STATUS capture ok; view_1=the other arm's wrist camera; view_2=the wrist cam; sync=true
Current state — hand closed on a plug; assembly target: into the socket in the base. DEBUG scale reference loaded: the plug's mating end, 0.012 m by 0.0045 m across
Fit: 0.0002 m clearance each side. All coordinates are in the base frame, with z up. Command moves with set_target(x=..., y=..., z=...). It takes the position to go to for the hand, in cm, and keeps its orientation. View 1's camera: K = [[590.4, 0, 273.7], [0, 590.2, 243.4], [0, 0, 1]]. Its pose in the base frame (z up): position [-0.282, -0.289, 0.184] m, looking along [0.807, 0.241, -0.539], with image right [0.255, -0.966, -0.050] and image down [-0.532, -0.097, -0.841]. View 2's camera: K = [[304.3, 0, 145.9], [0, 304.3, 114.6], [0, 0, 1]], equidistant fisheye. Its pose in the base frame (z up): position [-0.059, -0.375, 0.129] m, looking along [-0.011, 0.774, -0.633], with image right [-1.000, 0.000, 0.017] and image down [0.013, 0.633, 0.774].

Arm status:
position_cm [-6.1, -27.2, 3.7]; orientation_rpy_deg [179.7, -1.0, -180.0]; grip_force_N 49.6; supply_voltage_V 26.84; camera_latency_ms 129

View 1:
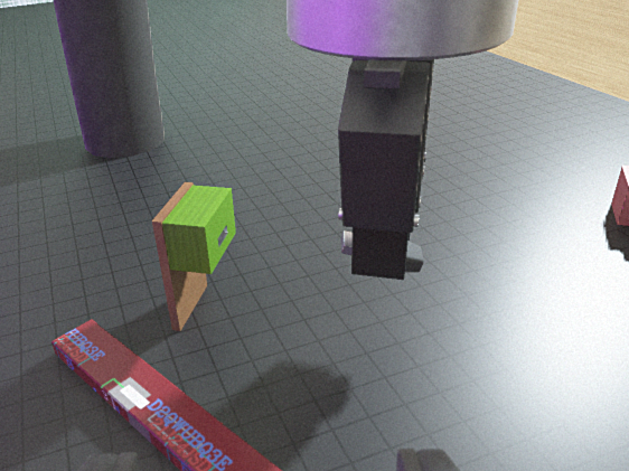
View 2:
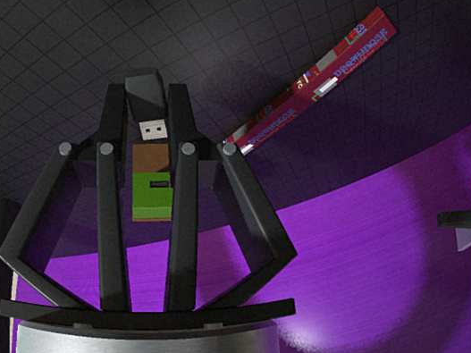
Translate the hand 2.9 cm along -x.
set_target(x=-9.0, y=-27.2, z=3.7)
